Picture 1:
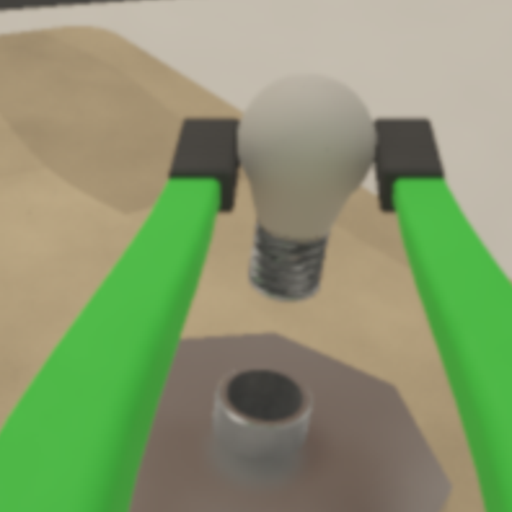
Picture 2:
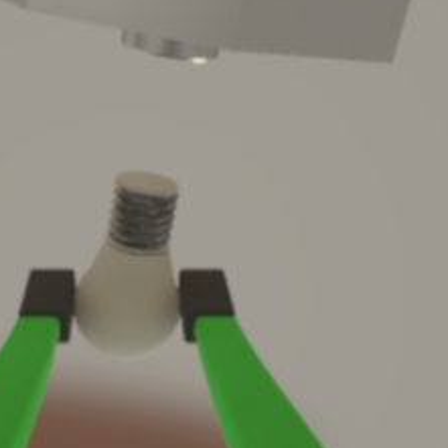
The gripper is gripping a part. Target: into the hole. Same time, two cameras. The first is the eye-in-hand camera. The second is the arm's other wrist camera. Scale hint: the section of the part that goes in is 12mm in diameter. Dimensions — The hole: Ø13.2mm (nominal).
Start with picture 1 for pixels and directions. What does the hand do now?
It's lined up and straight, so push it straight in.
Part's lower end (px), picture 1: (283, 282)
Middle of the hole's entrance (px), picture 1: (265, 394)
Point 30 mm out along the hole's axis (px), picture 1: (289, 243)
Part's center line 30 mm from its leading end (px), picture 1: (311, 112)
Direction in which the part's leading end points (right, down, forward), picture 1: [-0.15, 0.89, 0.43]
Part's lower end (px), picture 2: (147, 181)
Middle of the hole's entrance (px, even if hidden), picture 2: (169, 51)
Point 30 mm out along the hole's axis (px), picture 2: (141, 220)
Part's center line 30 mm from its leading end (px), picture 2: (123, 328)
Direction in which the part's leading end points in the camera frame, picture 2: [0.15, -0.89, -0.43]
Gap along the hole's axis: 23 mm
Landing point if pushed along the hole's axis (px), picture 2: (169, 50)
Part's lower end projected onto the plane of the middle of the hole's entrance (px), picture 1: (265, 394)
